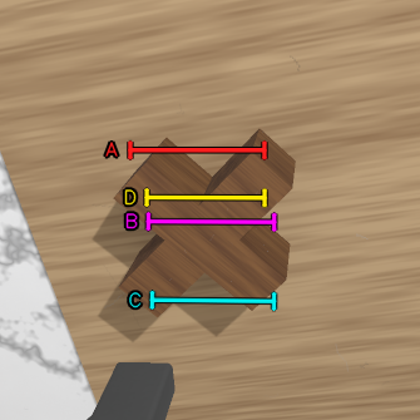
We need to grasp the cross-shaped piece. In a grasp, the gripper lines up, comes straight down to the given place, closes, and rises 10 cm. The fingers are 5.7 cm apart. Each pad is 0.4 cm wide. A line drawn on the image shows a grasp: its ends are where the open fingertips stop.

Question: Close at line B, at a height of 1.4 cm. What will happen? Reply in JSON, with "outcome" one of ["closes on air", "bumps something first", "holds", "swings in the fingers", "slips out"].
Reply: {"outcome": "holds"}
